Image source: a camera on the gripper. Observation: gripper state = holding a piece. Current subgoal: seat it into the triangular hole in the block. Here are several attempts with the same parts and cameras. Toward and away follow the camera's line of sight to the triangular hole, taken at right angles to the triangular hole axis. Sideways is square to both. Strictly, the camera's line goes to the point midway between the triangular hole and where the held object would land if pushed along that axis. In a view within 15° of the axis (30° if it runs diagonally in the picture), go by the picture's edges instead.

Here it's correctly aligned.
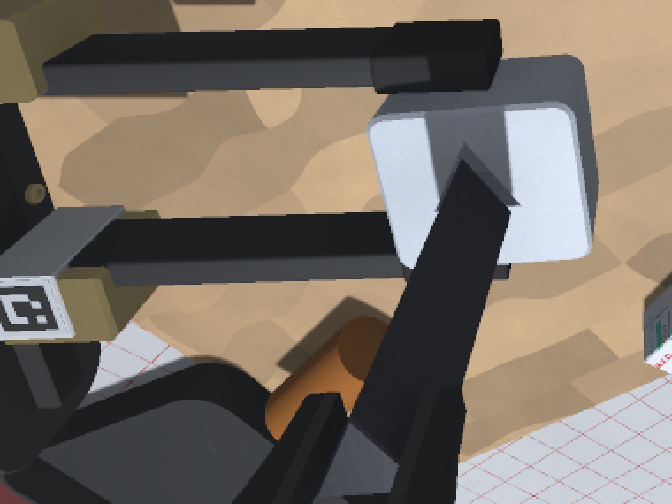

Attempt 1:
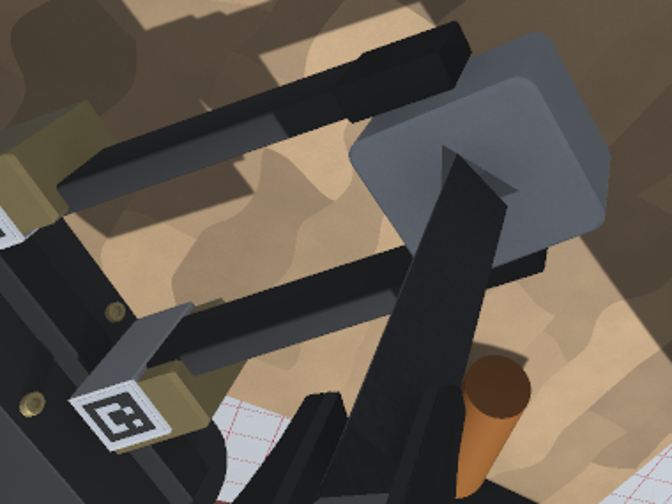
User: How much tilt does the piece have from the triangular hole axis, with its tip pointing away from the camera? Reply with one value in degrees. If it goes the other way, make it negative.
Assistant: -1

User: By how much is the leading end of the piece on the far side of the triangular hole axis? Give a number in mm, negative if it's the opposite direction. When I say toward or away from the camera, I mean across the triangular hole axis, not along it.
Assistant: 0.1
